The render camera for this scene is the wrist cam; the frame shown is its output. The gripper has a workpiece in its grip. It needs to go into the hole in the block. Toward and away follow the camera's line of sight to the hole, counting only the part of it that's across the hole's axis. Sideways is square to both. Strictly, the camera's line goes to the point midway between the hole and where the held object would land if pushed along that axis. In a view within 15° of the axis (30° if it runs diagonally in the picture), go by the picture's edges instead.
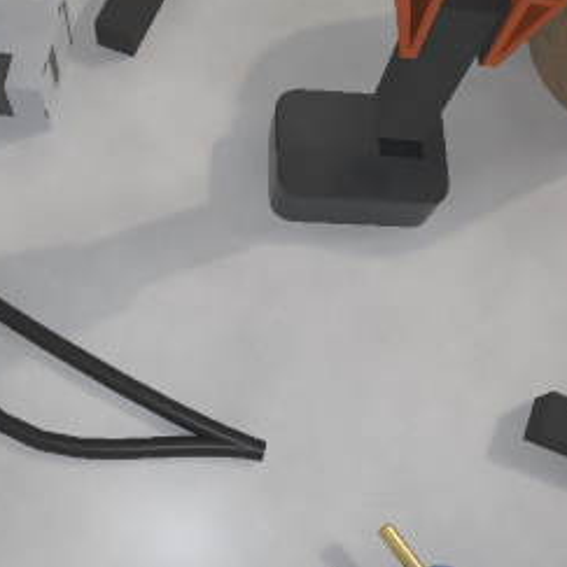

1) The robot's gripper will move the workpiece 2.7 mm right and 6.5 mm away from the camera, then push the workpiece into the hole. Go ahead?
Yes. It's already straight, so go ahead.
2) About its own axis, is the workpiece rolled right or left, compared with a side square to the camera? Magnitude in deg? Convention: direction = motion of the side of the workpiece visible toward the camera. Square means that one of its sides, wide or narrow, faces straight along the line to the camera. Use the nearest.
27 degrees right
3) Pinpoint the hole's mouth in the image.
(400, 136)
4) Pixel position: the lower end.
(398, 117)
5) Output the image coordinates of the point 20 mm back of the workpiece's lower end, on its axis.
(420, 77)
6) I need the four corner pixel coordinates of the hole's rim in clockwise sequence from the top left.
(376, 115), (420, 118), (423, 158), (379, 155)
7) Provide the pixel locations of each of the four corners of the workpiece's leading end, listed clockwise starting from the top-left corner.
(374, 93), (420, 98), (423, 141), (376, 137)
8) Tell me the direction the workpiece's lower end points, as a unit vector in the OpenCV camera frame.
[0.00, 0.28, 0.96]
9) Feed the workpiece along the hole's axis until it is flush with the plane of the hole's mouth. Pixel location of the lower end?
(382, 149)
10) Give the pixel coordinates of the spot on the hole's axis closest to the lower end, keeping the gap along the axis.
(418, 104)
